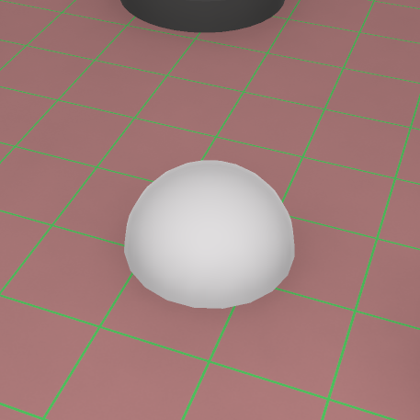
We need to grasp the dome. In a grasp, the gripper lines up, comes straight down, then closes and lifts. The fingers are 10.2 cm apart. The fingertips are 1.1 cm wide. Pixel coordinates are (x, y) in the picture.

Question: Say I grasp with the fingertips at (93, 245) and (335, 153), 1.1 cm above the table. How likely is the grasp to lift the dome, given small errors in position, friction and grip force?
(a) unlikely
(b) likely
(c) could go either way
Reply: c
